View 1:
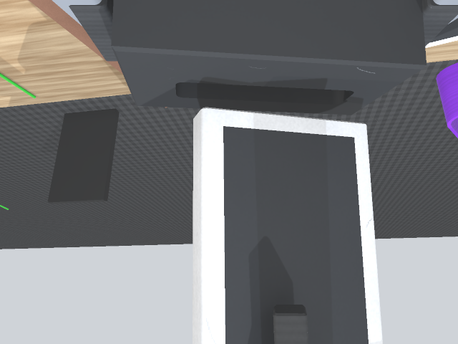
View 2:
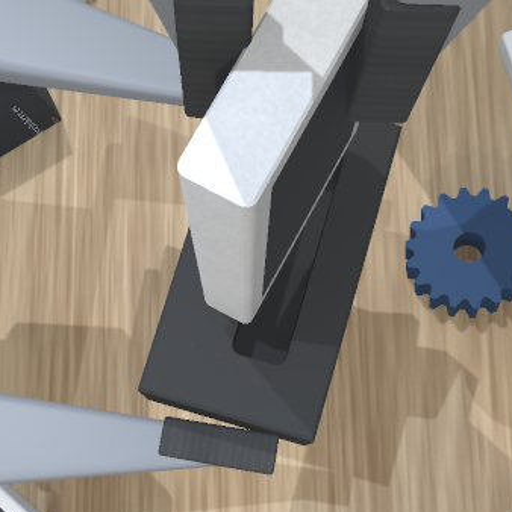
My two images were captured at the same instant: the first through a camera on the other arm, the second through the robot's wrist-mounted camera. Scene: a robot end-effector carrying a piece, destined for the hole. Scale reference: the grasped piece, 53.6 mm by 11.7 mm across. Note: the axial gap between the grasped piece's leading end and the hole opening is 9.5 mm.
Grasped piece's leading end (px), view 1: (283, 121)
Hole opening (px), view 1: (264, 94)
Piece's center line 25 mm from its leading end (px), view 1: (286, 203)
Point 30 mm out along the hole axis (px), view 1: (264, 189)
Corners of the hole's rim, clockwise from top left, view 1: (175, 81), (356, 91), (338, 104), (176, 97)
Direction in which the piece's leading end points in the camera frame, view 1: [-0.01, -0.99, 0.16]
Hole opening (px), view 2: (289, 249)
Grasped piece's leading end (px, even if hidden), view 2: (282, 212)
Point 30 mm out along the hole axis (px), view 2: (300, 206)
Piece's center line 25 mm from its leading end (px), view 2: (288, 166)
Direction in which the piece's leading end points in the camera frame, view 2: [0.01, 0.16, 0.99]
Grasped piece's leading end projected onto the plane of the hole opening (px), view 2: (279, 225)
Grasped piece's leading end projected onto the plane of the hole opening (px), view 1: (282, 90)
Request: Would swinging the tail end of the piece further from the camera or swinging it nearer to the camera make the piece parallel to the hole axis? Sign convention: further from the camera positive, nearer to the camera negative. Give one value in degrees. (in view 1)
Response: 1
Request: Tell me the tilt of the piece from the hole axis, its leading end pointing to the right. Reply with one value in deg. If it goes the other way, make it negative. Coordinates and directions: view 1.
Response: -1
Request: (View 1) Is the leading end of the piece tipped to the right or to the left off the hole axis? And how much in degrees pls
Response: 1° left
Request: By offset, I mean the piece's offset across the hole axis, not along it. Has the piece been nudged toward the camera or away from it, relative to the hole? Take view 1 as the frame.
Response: Toward it
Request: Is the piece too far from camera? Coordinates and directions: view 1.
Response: No
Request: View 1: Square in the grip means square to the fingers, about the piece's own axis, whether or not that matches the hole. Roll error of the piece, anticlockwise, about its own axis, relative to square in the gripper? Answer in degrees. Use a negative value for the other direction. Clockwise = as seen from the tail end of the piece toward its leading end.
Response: -27
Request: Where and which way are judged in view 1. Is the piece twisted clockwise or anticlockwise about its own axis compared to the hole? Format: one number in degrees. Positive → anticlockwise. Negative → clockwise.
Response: -12
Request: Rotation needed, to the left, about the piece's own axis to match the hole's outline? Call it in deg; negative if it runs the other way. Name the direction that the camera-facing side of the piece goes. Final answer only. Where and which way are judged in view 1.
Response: 12
